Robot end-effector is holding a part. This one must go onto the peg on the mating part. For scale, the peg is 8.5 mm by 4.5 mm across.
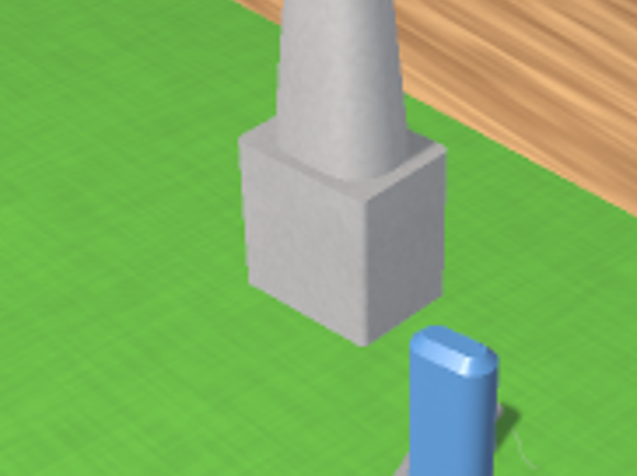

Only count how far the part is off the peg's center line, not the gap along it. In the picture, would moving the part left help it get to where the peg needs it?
No
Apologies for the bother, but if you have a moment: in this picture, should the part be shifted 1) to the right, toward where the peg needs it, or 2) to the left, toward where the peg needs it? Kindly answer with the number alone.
1
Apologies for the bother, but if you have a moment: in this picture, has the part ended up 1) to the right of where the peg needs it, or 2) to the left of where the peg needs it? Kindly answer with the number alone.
2
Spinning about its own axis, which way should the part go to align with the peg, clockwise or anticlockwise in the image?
It should go anticlockwise.
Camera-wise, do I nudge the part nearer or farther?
nearer
